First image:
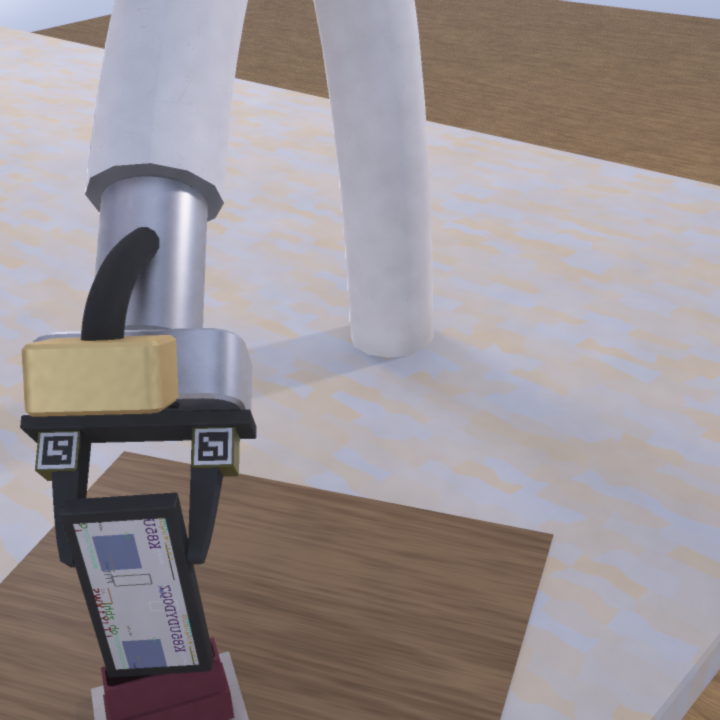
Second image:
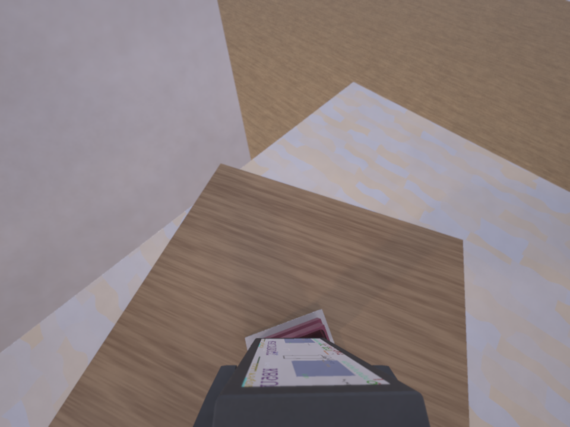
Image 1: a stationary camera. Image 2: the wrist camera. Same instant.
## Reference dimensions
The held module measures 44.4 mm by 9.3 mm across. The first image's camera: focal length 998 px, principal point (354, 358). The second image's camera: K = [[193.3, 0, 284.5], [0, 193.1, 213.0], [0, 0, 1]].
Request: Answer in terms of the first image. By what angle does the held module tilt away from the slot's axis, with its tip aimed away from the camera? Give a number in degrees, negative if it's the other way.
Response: 0

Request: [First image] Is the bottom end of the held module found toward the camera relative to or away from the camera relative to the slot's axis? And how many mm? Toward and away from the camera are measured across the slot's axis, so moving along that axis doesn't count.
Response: Toward, 3 mm

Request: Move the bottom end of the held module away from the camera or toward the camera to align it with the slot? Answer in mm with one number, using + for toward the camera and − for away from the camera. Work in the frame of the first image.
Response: -3

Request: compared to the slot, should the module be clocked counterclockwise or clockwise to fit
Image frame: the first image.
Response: counterclockwise

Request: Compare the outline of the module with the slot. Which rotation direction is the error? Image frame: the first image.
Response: Clockwise

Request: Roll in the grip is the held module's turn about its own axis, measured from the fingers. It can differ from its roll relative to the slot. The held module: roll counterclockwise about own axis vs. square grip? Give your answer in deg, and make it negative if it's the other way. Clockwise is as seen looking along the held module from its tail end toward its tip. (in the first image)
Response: 0

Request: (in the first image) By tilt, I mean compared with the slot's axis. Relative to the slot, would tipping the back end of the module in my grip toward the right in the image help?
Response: Yes
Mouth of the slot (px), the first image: (160, 663)
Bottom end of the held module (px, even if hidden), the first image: (161, 666)
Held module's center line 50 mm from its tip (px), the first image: (138, 580)
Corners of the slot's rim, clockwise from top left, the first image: (104, 668), (211, 639), (216, 657), (107, 687)
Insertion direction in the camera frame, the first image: [0.04, 0.86, 0.51]
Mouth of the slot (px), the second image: (291, 351)
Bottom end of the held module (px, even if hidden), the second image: (290, 346)
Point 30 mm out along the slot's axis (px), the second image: (294, 365)
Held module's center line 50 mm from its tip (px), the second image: (300, 369)
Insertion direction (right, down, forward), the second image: [-0.01, 0.43, 0.90]
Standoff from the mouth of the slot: 1 mm
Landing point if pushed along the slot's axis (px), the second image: (290, 346)
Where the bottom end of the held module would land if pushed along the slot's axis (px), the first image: (161, 668)
